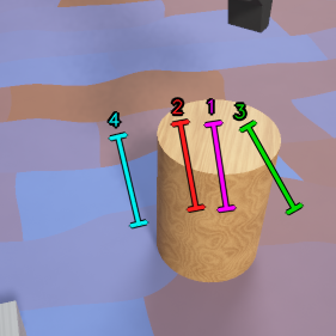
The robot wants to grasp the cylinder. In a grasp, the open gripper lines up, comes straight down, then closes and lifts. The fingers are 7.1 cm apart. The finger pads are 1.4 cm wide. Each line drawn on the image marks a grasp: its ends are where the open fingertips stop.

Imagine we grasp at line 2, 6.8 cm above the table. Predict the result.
It's held firmly, and lifts cleanly.
